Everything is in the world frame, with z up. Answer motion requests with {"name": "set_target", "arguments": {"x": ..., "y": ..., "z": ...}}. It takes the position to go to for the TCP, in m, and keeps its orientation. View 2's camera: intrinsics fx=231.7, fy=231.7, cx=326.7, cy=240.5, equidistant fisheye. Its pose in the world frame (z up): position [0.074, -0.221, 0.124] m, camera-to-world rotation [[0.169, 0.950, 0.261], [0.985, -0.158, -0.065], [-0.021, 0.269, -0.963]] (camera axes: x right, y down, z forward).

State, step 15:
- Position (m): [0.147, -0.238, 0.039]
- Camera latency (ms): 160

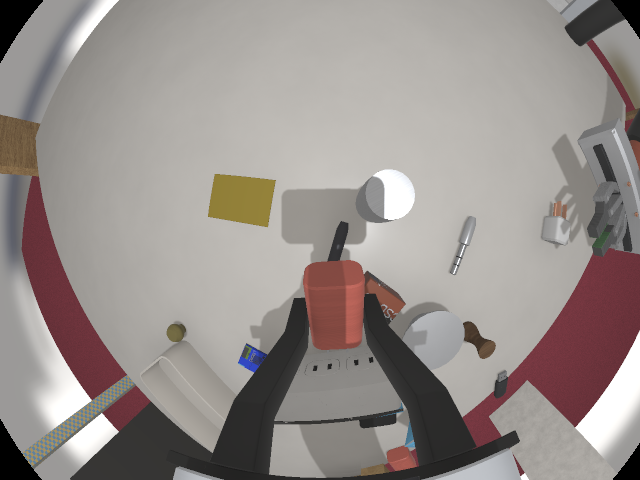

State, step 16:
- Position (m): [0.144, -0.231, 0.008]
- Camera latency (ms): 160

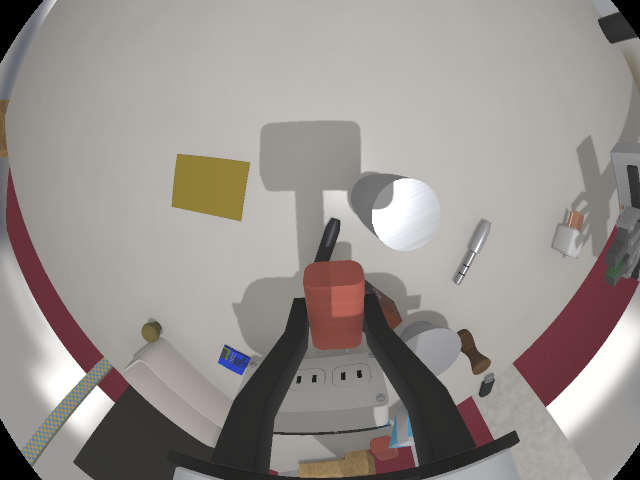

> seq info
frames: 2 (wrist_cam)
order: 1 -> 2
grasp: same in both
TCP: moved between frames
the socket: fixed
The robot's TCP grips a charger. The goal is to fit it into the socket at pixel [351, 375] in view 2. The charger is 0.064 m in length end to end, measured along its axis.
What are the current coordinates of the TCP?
[0.144, -0.231, 0.008]
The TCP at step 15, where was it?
[0.147, -0.238, 0.039]
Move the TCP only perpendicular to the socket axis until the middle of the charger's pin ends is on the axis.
{"name": "set_target", "arguments": {"x": 0.144, "y": -0.225, "z": 0.002}}
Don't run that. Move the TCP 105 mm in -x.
{"name": "set_target", "arguments": {"x": 0.039, "y": -0.231, "z": 0.008}}
